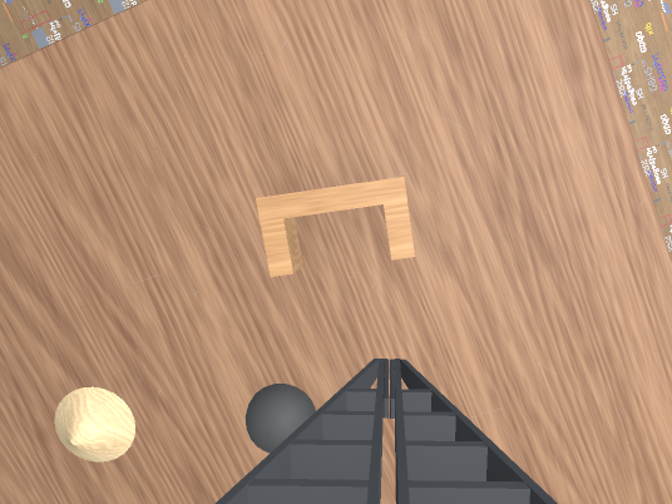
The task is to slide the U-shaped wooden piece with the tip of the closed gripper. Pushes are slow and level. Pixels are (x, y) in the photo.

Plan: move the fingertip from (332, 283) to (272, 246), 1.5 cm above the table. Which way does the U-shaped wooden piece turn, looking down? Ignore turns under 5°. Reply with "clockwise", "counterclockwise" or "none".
clockwise
